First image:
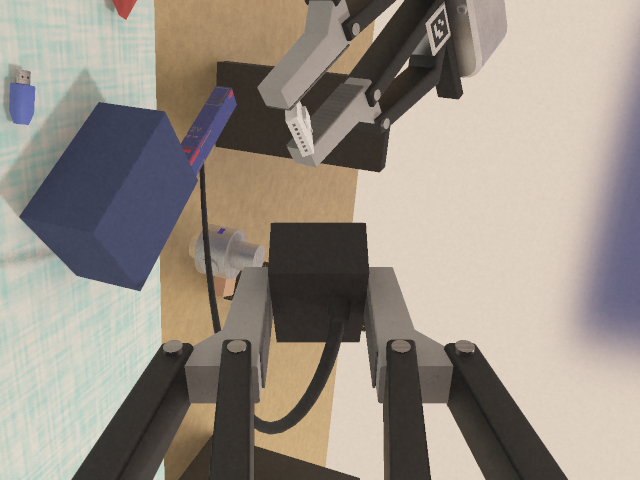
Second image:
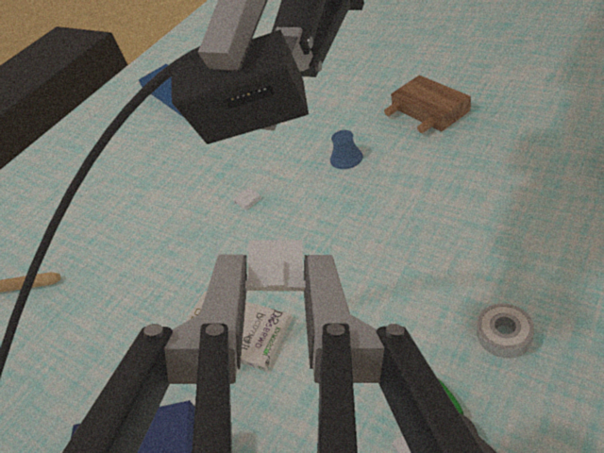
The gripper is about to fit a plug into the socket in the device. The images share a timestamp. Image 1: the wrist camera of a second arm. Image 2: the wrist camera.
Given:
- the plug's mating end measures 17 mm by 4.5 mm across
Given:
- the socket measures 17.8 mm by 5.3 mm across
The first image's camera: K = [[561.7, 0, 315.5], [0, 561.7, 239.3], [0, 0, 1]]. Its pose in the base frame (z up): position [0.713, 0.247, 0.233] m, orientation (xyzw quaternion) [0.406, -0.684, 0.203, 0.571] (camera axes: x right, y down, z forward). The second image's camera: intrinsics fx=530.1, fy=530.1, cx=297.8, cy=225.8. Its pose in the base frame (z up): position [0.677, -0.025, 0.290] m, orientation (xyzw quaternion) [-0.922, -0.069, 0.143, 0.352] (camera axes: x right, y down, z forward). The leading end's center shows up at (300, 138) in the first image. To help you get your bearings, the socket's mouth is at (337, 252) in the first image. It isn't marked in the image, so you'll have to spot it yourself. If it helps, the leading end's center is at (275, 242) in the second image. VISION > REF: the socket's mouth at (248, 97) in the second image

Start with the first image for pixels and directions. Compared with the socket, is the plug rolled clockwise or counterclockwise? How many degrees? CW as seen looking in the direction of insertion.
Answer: 20 degrees clockwise
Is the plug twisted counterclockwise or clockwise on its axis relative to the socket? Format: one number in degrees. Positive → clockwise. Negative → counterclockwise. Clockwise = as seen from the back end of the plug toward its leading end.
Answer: 20
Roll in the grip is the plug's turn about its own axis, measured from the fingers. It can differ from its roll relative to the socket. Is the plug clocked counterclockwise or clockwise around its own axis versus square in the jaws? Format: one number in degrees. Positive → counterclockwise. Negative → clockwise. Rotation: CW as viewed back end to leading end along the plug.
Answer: 0
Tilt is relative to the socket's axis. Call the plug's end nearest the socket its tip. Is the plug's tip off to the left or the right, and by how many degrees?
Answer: The right, 4°
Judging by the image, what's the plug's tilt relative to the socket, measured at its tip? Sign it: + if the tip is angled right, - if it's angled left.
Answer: 4°
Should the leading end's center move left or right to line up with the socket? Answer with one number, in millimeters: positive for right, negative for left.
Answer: 12.2
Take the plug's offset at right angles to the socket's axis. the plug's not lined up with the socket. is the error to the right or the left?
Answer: to the left
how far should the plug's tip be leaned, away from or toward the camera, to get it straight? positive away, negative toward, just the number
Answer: +8°
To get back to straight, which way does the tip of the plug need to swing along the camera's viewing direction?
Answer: Away from the camera
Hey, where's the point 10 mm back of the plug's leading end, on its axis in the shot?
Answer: (299, 122)
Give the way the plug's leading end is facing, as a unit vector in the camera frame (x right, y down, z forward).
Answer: [0.07, 0.72, -0.69]
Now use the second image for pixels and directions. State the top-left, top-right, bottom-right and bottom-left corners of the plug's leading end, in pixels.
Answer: (248, 239), (302, 240), (301, 244), (249, 244)
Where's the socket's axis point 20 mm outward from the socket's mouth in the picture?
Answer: (253, 145)
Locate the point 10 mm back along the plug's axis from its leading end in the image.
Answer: (275, 272)
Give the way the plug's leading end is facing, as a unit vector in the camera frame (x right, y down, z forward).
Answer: [-0.01, -0.94, 0.35]
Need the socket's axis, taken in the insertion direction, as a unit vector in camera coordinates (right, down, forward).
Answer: [-0.12, -0.89, 0.44]
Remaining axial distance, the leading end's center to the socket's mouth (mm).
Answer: 50.1 mm
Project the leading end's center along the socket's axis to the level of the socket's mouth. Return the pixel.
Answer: (261, 117)
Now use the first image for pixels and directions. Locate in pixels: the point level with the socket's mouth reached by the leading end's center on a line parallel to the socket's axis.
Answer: (297, 252)
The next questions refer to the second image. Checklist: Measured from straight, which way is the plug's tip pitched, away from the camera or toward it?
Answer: The tip is pitched 6° toward the camera.
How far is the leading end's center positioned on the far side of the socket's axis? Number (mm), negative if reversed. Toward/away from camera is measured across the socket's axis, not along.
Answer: 11.6
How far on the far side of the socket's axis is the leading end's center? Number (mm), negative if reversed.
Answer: 11.6
